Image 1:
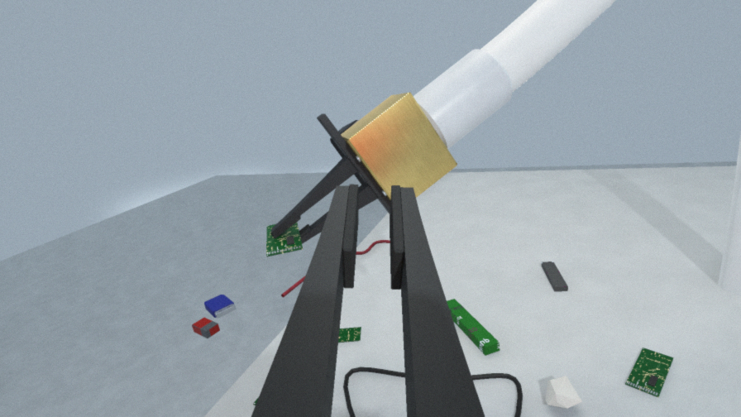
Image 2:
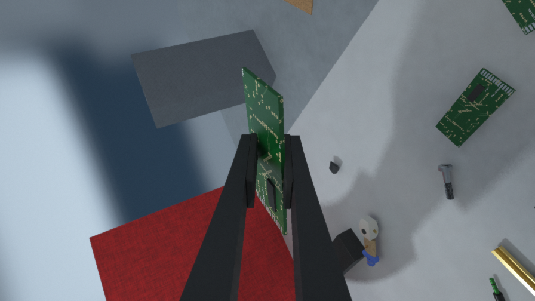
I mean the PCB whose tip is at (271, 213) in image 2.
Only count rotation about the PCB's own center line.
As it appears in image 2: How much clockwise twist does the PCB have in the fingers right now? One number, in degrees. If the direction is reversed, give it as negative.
-28.4
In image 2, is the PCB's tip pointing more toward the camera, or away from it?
away
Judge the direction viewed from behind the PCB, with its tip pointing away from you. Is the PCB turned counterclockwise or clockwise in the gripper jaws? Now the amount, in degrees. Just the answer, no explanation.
counterclockwise, 28.4°
